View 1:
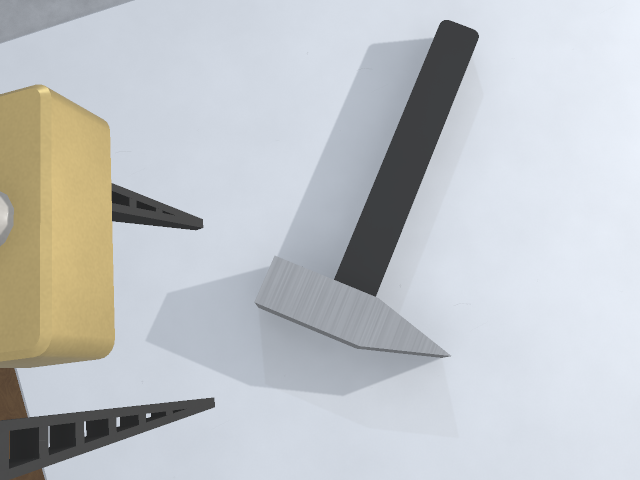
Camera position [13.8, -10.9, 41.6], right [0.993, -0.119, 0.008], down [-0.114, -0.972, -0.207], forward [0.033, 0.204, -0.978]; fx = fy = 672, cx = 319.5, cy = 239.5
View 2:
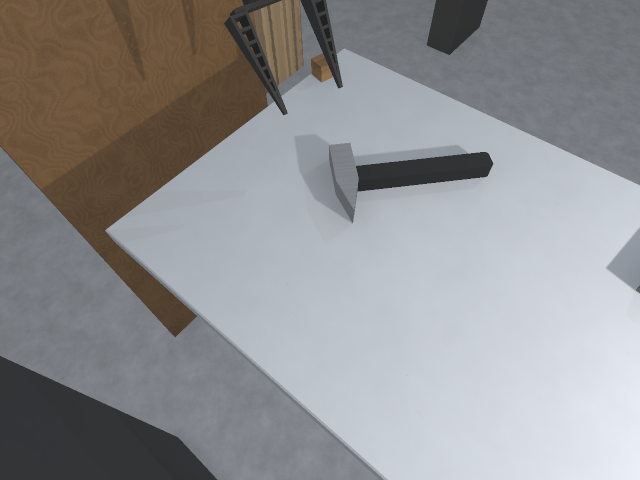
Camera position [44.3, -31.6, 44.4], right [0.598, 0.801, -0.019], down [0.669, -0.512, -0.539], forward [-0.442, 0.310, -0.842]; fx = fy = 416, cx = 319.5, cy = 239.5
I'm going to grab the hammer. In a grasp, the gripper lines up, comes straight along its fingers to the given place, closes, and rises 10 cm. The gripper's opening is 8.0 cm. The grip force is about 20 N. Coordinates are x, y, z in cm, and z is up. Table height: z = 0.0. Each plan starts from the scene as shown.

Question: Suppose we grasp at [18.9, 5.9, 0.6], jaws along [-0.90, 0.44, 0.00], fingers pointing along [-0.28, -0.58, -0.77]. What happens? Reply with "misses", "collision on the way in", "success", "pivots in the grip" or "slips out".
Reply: collision on the way in

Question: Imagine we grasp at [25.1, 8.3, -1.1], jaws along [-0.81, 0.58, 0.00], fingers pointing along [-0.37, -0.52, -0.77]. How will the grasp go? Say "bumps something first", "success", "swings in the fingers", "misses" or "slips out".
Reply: bumps something first
